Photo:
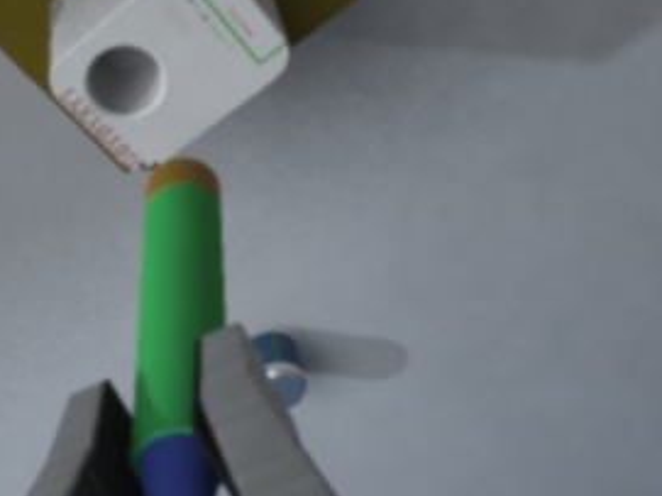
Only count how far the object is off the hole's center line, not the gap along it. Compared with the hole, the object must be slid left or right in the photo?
Left
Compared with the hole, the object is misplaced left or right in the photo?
Right
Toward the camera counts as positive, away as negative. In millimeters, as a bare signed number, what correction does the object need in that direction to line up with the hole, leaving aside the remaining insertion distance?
15.2
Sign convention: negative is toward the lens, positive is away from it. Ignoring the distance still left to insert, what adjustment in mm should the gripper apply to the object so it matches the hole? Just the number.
-15.2
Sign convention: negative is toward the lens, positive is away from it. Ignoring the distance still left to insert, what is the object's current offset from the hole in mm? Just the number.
15.2
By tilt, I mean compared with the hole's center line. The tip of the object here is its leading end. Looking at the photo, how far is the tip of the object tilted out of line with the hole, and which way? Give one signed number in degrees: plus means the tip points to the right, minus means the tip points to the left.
5.0°
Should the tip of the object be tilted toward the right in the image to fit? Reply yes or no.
no
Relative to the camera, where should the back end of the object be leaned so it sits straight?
Away from the camera
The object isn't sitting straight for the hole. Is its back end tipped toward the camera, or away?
Toward
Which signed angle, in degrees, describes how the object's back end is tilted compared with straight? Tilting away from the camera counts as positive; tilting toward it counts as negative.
-2.9°
